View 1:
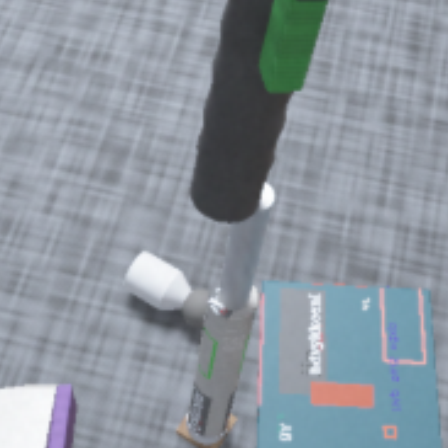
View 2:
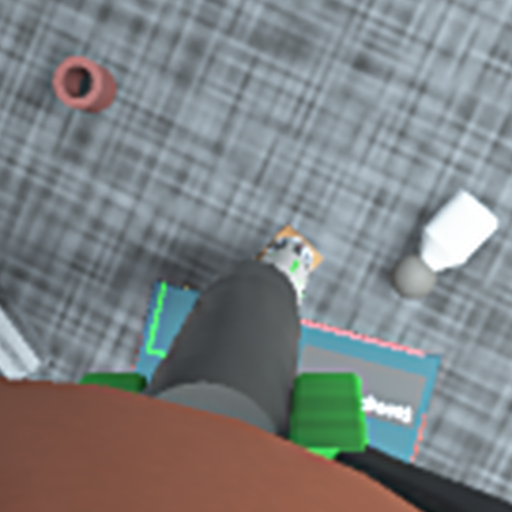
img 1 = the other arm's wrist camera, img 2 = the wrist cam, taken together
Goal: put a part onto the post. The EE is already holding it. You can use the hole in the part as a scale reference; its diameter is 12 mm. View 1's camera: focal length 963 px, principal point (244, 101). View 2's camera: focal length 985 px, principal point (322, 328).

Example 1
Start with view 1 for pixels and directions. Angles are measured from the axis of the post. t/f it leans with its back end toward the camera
false
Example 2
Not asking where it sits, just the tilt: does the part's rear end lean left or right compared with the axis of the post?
right
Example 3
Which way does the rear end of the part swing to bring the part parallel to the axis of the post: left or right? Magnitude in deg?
left, 2°
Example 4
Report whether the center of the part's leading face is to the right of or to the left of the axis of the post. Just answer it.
left
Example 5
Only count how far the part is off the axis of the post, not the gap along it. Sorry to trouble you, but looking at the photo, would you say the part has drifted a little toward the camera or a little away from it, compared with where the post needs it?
toward
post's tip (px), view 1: (255, 195)
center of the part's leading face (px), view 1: (225, 194)
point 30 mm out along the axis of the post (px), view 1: (268, 132)
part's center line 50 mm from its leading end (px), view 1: (253, 79)
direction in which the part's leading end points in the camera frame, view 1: [-0.16, 0.67, 0.72]
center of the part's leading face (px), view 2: (251, 307)
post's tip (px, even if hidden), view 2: (248, 346)
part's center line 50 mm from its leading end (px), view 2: (231, 369)
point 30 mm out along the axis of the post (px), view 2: (234, 377)
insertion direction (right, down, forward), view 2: [0.02, -0.19, 0.98]
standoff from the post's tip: 0.8 mm
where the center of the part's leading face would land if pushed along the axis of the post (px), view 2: (252, 306)
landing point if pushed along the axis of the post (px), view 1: (225, 195)
